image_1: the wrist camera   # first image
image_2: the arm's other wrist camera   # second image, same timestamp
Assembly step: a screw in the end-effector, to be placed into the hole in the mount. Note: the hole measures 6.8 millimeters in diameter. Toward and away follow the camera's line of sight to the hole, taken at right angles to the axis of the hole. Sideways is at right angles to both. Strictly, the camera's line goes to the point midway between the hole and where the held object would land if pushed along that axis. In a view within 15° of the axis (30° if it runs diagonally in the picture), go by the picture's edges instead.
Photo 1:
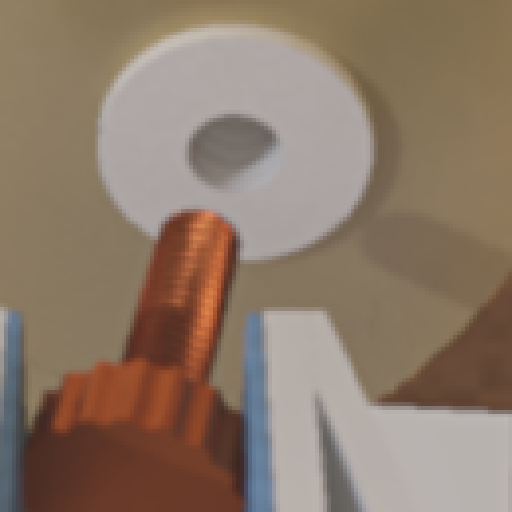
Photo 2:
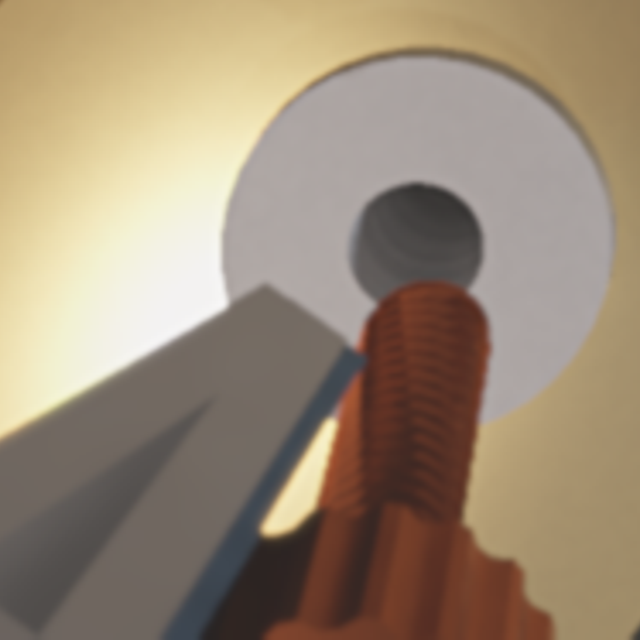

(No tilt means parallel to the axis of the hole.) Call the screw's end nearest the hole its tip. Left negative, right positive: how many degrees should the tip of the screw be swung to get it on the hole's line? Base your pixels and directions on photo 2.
7°
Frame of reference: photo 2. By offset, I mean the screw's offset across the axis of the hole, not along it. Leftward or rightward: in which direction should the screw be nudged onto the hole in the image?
Leftward
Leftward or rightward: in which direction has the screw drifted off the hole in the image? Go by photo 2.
Rightward
